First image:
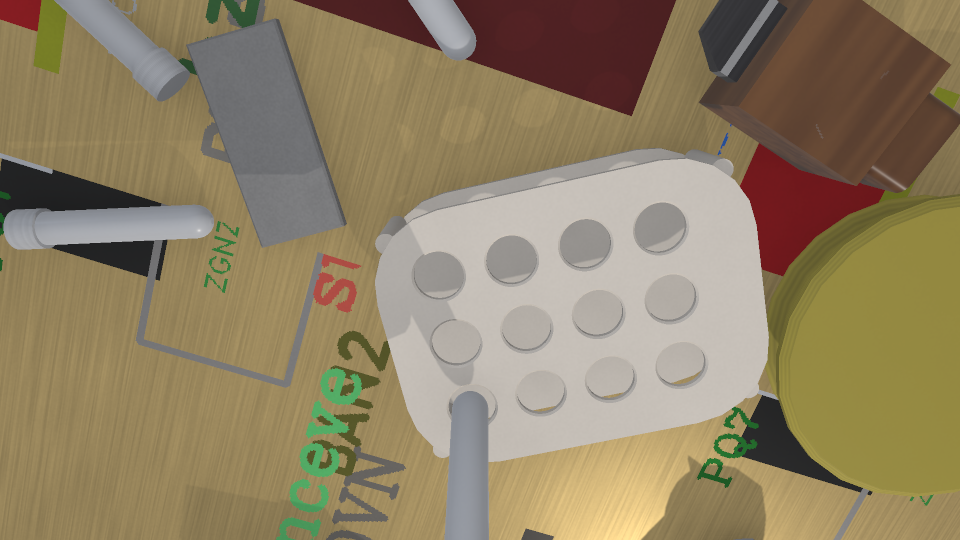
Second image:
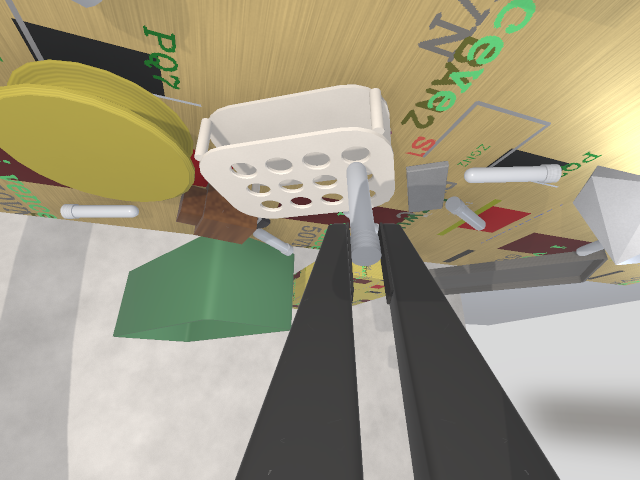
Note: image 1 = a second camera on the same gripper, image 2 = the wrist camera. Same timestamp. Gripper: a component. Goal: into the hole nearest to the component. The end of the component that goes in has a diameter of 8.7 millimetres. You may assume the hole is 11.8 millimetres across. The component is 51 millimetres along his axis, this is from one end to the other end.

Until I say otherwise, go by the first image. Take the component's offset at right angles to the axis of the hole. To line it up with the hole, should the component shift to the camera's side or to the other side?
the other side
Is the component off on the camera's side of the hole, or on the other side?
the camera's side
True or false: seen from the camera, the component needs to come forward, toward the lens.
False
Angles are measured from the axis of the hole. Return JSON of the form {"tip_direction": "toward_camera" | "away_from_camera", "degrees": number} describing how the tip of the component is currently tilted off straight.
{"tip_direction": "toward_camera", "degrees": 20}
